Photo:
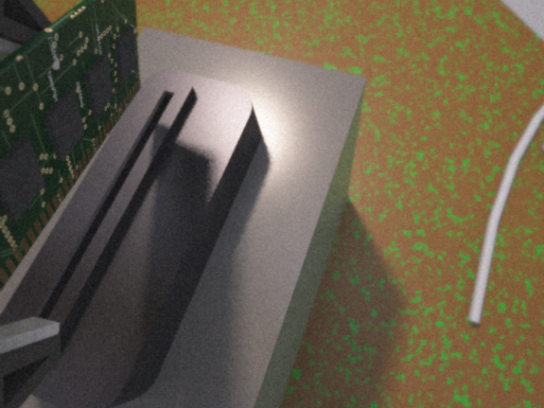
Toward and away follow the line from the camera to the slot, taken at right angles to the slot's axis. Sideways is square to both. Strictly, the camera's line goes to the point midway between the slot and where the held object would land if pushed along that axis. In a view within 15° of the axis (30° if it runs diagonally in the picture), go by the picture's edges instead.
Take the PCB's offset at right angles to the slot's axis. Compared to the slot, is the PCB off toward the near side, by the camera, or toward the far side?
Toward the near side, 8 mm.

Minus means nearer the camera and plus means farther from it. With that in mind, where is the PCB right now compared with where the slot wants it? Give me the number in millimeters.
-8 mm

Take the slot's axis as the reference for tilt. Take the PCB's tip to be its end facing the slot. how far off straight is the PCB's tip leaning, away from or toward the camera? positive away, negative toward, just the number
+9°

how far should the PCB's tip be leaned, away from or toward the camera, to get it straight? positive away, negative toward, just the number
-9°

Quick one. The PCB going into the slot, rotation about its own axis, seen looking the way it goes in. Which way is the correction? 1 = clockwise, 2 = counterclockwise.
1

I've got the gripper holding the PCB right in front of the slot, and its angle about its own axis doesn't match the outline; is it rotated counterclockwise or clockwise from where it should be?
It's rotated 14° counterclockwise from where it should be.

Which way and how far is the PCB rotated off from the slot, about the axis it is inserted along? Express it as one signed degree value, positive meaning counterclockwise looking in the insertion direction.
+14°

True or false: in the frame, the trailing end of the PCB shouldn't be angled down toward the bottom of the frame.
False
